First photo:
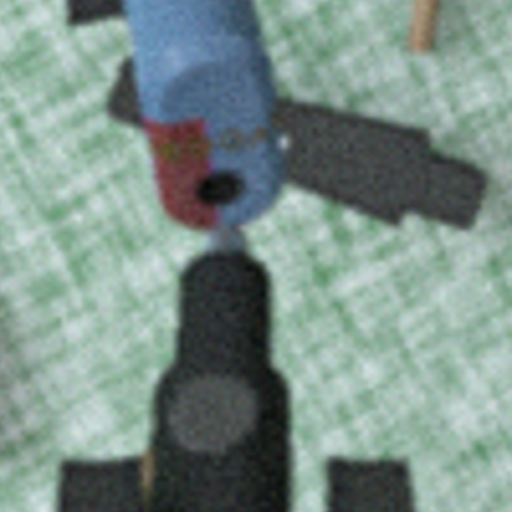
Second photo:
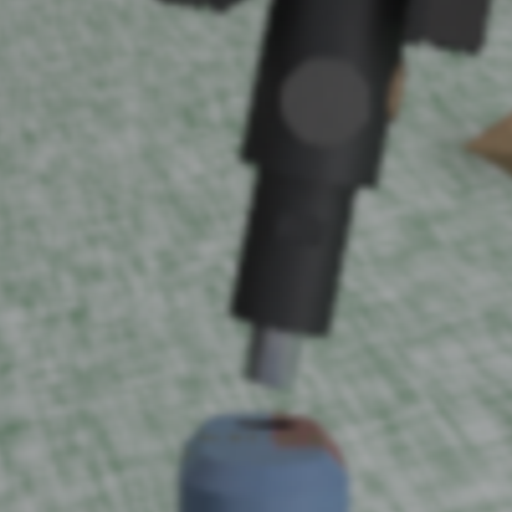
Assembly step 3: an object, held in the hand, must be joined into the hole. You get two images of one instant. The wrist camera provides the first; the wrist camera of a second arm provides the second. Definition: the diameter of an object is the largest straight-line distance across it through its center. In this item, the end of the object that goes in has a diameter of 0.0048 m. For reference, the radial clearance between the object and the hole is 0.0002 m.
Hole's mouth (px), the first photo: (219, 189)
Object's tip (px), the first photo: (226, 242)
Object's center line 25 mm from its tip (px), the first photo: (220, 466)
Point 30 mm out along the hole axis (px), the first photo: (275, 455)
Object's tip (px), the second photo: (267, 382)
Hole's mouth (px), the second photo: (265, 424)
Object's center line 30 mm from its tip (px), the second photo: (333, 38)
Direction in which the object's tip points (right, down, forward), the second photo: [-0.19, 0.98, -0.06]
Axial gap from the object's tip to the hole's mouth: 2.7 mm
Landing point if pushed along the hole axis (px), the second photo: (267, 415)
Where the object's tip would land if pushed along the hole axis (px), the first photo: (222, 221)
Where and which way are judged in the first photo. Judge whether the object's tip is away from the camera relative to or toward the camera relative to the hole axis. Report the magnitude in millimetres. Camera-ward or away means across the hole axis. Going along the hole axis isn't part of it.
Away, 4.5 mm
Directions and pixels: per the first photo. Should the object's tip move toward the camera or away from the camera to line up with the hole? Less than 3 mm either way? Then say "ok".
Toward
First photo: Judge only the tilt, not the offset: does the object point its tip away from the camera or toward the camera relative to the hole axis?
Away
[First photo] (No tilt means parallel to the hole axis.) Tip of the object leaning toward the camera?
No
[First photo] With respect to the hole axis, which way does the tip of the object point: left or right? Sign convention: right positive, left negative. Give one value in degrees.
10
